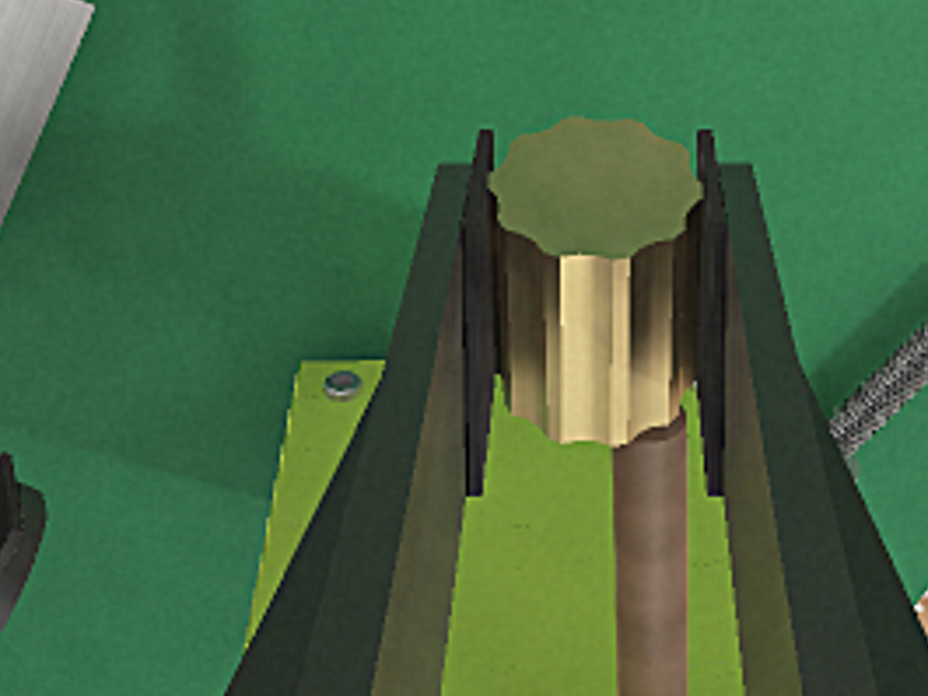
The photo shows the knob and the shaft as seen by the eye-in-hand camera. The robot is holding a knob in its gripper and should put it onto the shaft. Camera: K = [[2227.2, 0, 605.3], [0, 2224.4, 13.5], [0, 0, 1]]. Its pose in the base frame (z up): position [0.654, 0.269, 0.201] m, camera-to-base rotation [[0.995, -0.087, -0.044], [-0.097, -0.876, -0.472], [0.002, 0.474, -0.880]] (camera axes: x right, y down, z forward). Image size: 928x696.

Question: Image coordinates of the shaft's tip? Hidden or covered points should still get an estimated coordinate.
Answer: (648, 409)
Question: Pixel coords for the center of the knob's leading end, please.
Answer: (595, 370)
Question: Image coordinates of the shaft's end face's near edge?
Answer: (649, 426)
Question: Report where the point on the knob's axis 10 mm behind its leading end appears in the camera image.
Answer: (595, 273)
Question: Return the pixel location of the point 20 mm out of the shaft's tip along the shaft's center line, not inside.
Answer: (645, 185)
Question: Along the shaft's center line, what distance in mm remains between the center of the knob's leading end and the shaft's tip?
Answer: 3.9 mm
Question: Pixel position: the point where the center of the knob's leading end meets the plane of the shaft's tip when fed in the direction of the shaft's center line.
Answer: (596, 411)
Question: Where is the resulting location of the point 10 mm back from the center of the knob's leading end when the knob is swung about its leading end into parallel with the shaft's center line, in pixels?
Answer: (592, 258)
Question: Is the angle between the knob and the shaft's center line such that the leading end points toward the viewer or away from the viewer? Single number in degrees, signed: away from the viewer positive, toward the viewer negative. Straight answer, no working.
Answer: 10
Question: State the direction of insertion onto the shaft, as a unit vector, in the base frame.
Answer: [-0.08, -1.00, 0.00]
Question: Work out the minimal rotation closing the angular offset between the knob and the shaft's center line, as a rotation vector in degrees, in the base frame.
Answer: [-9, 1, 1]
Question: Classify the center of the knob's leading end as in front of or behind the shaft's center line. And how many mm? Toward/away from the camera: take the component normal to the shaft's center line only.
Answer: 0.1 mm in front
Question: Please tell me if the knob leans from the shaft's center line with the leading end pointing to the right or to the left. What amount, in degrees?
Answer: 1° left
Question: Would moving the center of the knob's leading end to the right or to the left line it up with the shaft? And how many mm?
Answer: 3.9 mm right
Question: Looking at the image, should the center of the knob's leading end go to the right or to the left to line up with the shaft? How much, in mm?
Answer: 3.9 mm right
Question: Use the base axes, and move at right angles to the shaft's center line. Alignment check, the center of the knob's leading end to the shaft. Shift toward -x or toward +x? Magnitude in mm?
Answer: 3.9 mm +x
